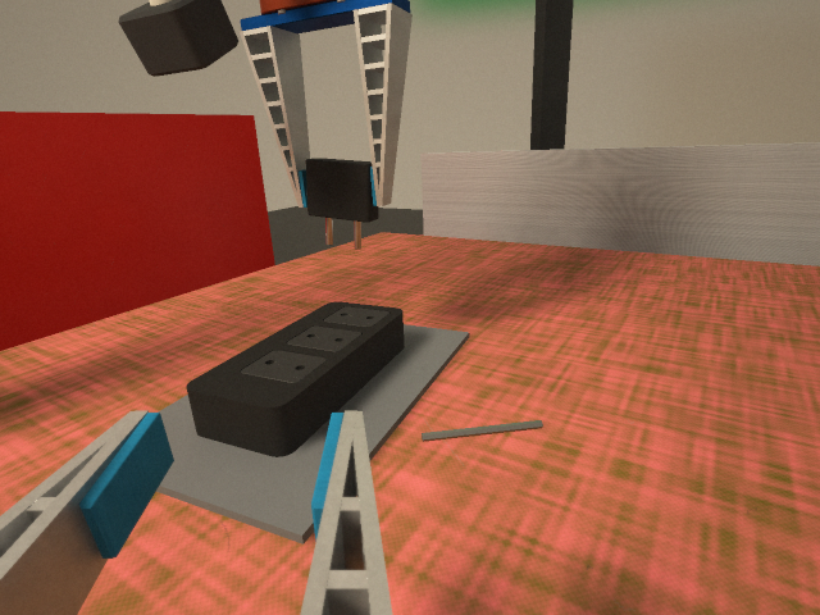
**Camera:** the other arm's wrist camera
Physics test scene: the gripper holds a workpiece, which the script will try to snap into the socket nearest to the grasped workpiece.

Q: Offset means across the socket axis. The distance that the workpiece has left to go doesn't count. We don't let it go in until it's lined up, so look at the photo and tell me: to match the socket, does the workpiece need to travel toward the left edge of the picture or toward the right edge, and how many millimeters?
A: Toward the right edge, 4 mm
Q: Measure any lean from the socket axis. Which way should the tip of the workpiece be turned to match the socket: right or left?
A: Right
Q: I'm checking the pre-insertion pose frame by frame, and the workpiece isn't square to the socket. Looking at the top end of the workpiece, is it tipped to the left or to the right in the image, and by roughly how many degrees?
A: To the right, about 4.3°
